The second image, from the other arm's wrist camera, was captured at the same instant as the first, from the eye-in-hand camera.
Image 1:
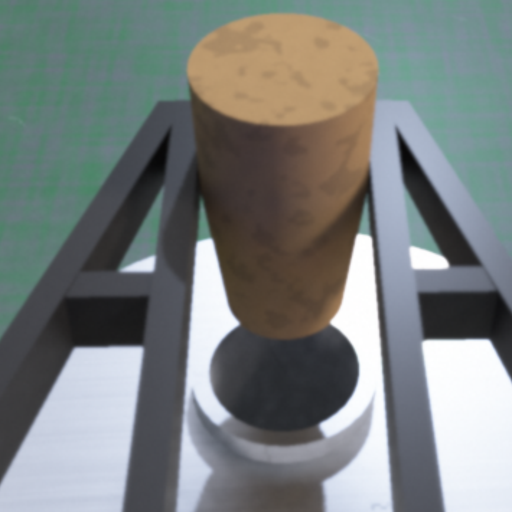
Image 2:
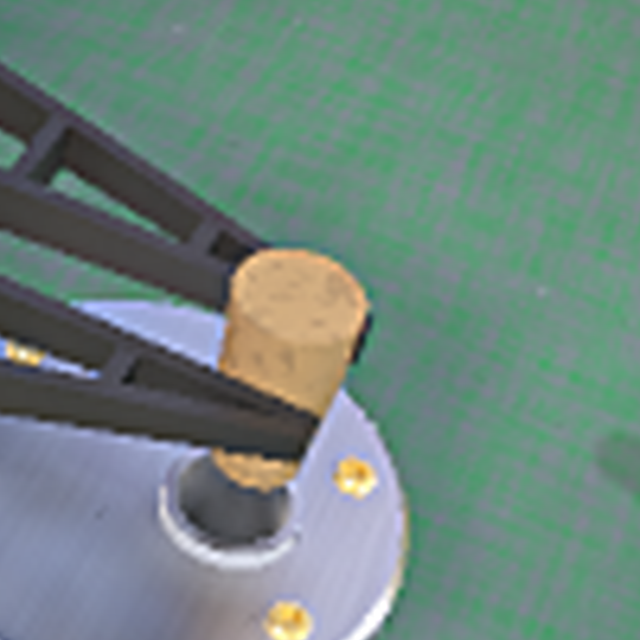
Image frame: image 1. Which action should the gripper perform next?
Move the grasped plug 1.4 mm nearer to the camera. Then slide it straight in.
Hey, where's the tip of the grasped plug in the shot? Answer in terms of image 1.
(285, 293)
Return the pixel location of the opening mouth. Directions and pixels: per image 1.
(285, 368)
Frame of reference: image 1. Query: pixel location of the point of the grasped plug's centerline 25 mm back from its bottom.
(283, 94)
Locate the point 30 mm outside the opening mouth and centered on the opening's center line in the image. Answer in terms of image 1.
(284, 147)
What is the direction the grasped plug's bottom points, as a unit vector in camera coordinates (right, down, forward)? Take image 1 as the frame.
[-0.05, 0.78, 0.62]
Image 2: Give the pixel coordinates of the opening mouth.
(233, 497)
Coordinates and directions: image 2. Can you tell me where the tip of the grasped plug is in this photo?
(257, 453)
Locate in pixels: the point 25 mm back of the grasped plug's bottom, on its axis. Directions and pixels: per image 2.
(295, 313)
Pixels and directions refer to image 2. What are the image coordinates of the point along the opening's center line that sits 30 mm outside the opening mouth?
(276, 337)
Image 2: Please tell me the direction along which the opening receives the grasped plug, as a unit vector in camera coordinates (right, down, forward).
[-0.08, 0.61, 0.79]
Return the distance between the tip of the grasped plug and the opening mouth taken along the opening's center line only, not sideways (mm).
9.7 mm
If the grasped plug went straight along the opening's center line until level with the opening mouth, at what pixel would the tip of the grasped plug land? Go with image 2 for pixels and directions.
(243, 502)
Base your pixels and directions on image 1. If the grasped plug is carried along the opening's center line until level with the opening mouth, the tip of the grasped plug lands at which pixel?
(285, 357)
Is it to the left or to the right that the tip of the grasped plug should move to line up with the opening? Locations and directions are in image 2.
Left
